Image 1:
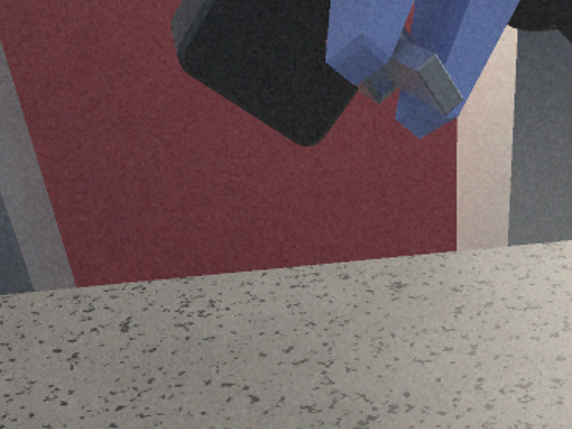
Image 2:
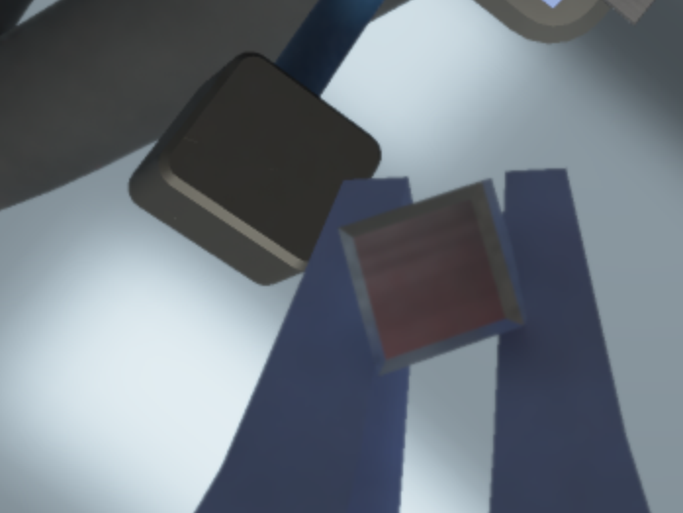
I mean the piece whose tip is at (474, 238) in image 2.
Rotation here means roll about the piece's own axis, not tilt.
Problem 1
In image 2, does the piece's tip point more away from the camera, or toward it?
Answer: Away
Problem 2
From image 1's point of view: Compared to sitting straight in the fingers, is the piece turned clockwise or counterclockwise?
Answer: Clockwise
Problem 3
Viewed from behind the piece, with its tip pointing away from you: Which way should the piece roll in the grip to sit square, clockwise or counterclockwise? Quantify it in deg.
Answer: Clockwise, 15°
